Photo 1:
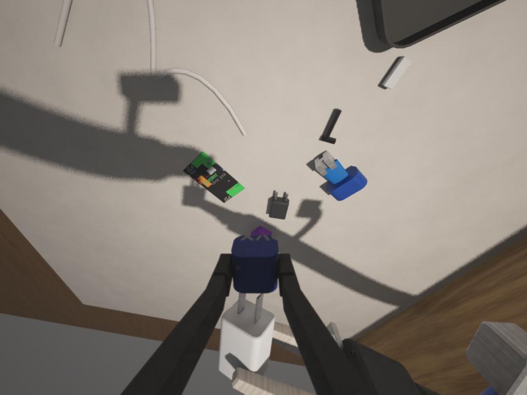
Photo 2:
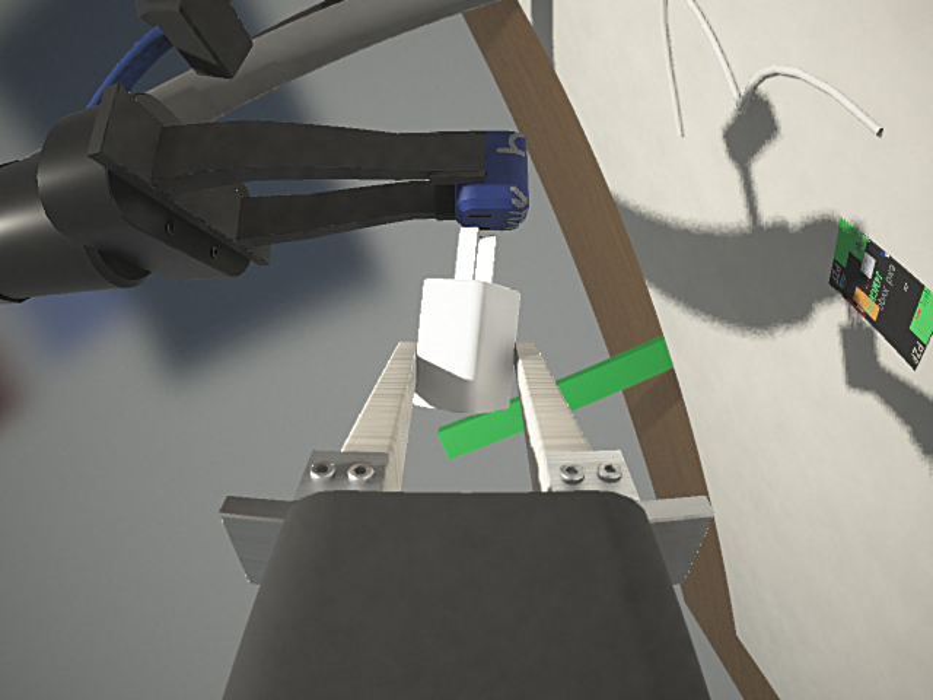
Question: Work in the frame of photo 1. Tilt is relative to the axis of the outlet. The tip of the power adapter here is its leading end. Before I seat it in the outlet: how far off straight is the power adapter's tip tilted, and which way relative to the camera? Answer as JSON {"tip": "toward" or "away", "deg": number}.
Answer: {"tip": "away", "deg": 5}
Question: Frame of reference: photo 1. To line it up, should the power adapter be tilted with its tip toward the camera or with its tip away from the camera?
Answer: Tilt it 5° with its tip toward the camera.
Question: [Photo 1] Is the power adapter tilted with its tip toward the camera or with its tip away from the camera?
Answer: It's tilted 5° with its tip away from the camera.
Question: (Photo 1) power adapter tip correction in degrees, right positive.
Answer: -6
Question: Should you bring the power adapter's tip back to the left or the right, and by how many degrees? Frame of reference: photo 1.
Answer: The left, 6°
